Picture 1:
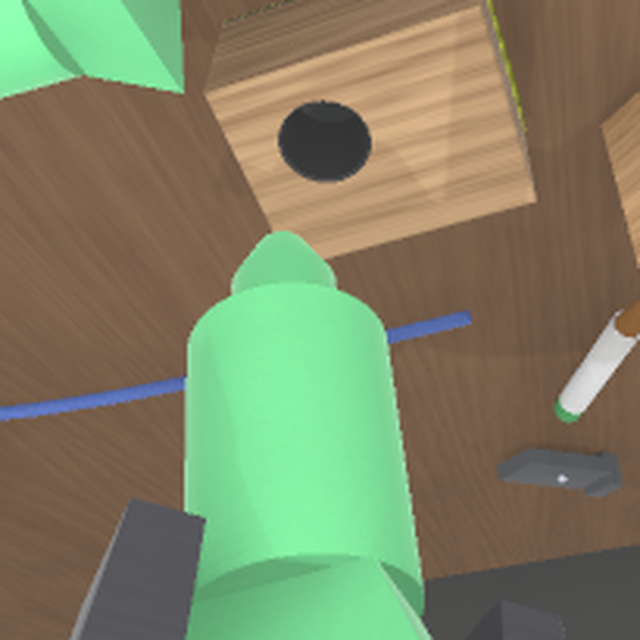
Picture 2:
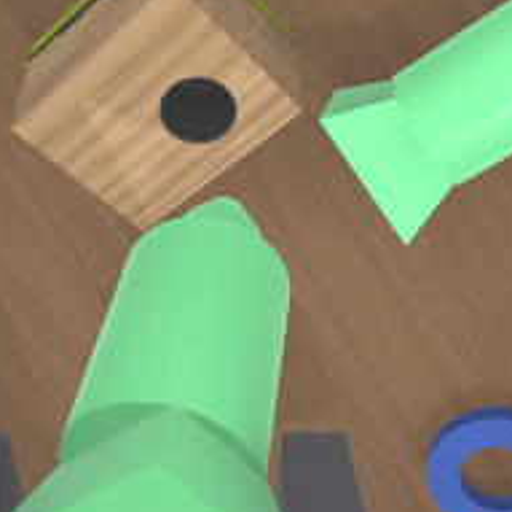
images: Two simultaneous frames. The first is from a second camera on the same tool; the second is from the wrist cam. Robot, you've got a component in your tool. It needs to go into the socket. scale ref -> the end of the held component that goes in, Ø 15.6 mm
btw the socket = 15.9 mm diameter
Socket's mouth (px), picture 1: (324, 142)
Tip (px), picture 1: (281, 248)
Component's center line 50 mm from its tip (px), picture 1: (299, 527)
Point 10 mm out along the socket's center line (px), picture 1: (322, 172)
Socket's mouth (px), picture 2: (198, 111)
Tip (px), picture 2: (224, 213)
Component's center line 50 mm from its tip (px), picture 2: (176, 410)
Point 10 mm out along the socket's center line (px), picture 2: (197, 137)
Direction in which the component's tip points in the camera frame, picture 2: [0.16, -0.61, 0.78]
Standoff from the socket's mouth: 35 mm
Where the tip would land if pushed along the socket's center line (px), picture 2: (222, 110)
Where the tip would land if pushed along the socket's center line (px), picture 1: (297, 132)

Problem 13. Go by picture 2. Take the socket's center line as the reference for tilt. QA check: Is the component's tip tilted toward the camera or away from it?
The tip is tilted 4.2° away from the camera.

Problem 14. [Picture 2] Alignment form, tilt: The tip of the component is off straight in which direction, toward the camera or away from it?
The tip is off straight by 4.2° away from the camera.

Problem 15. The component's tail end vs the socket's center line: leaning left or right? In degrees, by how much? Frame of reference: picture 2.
Left, 9.0°

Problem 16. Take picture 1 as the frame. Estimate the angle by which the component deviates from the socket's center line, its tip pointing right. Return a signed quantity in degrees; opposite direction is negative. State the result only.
-7.5
